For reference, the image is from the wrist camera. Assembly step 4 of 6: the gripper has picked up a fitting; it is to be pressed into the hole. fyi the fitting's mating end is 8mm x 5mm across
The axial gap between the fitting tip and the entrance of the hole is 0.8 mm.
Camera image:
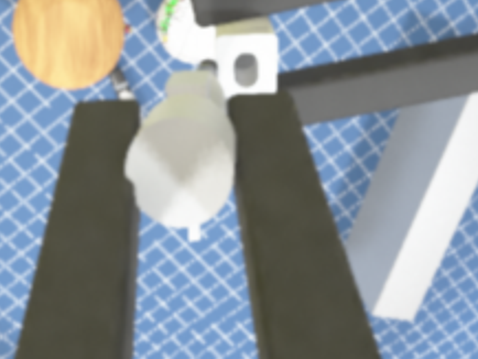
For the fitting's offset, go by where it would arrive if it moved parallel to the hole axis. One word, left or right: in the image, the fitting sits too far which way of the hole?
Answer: left

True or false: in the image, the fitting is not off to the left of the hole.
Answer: False

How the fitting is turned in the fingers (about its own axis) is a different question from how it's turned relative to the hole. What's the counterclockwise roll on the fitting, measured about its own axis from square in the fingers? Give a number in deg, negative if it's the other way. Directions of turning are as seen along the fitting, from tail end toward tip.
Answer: -1

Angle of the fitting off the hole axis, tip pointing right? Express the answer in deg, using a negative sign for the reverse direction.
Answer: 4

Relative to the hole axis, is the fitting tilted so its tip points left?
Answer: No

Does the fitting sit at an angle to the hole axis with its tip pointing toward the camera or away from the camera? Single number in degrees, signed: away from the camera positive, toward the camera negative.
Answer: 10

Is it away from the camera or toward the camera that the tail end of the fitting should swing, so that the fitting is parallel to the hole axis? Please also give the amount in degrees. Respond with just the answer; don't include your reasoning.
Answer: Away, 10 degrees

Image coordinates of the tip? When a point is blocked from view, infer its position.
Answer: (208, 74)

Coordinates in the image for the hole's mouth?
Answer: (246, 70)

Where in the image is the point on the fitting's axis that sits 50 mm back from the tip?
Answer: (189, 137)

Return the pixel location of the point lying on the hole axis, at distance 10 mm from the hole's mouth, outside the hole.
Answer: (249, 86)

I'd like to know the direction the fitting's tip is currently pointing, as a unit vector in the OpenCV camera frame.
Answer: [0.10, -0.25, 0.96]

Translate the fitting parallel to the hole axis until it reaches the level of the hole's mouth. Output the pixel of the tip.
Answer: (208, 73)
